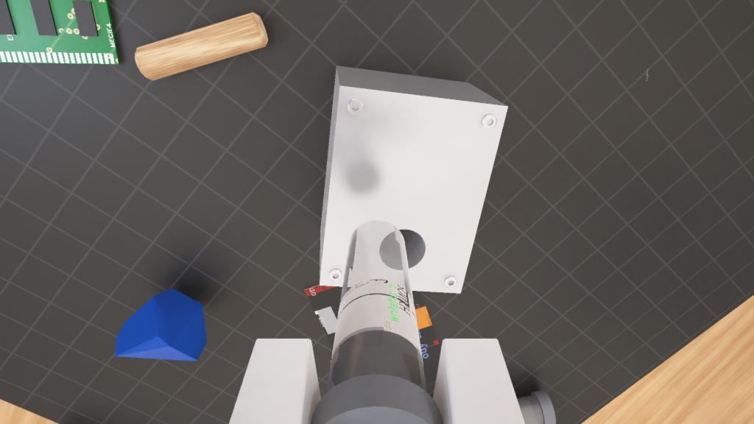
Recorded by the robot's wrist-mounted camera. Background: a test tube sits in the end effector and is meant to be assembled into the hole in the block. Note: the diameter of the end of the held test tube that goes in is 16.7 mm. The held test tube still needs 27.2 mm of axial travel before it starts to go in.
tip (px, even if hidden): (376, 245)
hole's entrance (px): (402, 250)
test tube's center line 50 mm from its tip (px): (376, 345)
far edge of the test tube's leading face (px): (382, 267)
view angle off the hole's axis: 31°
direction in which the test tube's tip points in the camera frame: [0.00, -0.32, 0.95]
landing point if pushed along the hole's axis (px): (369, 207)
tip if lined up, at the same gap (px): (415, 292)
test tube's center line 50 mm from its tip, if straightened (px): (402, 367)
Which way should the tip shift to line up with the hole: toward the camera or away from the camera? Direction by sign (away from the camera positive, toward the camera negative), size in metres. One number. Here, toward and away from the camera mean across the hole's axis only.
+0.0203
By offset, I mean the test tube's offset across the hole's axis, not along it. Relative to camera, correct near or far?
Far
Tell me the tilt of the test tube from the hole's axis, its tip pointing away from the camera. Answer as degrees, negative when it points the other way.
+8
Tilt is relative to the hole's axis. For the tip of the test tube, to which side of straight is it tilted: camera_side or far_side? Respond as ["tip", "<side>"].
["tip", "far_side"]
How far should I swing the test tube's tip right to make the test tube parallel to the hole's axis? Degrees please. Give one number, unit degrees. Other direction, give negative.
-4
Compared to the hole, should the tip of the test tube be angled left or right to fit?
Left.
